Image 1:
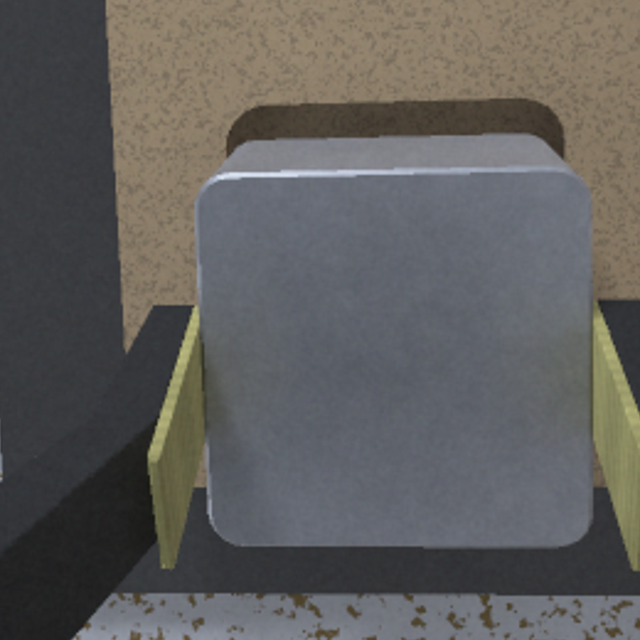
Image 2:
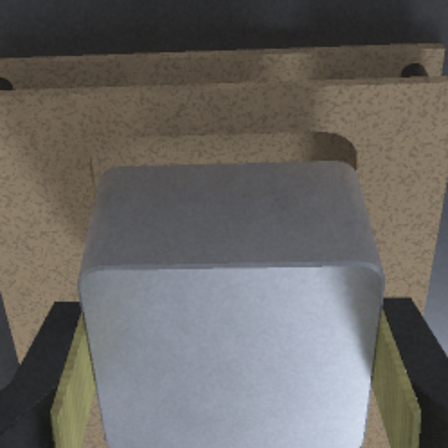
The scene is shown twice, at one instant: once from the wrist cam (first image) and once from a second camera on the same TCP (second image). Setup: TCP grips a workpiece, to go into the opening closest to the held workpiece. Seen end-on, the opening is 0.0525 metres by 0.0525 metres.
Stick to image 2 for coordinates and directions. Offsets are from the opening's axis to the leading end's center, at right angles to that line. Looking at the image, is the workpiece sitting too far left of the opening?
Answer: No
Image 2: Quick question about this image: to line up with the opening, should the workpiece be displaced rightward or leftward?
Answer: It should be displaced leftward.
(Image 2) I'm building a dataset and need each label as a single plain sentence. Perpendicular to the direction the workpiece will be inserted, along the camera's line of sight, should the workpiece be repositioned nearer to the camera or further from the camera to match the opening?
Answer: It should be repositioned further from the camera.
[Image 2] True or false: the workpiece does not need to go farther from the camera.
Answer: False
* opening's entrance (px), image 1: (397, 267)
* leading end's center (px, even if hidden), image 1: (392, 296)
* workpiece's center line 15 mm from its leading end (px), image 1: (393, 329)
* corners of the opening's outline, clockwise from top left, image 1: (223, 105), (565, 97), (568, 427), (238, 429)
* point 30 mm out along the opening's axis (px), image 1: (399, 331)
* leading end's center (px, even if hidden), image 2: (228, 260)
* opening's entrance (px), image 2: (224, 239)
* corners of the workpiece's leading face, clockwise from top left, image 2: (98, 167), (356, 160), (339, 340), (123, 342)
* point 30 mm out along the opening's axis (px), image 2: (226, 350)
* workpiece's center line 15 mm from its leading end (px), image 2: (230, 316)
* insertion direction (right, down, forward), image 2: [0.04, -0.56, 0.83]
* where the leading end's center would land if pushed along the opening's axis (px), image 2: (227, 232)
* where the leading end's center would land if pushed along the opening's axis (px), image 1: (392, 279)
